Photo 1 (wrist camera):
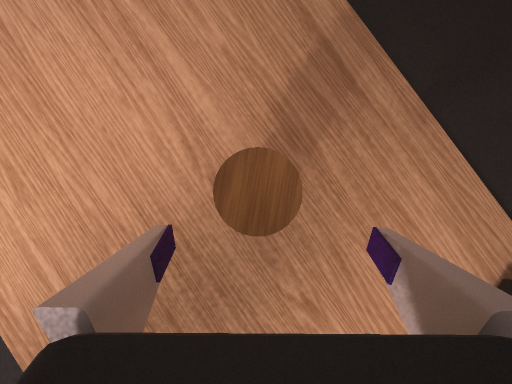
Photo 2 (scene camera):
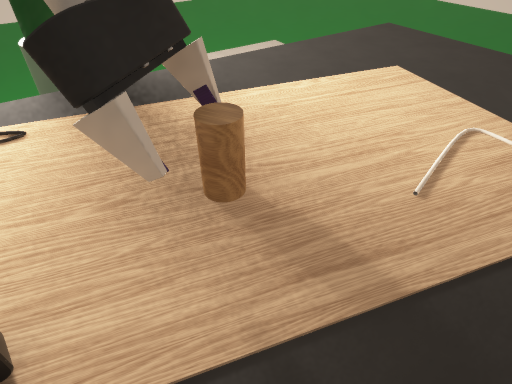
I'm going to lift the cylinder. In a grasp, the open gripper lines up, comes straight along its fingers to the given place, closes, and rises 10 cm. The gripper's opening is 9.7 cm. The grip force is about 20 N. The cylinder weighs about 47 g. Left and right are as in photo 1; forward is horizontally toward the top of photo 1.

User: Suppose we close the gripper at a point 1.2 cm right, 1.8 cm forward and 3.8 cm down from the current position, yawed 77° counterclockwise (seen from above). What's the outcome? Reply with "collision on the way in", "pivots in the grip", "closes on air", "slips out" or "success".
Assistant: slips out
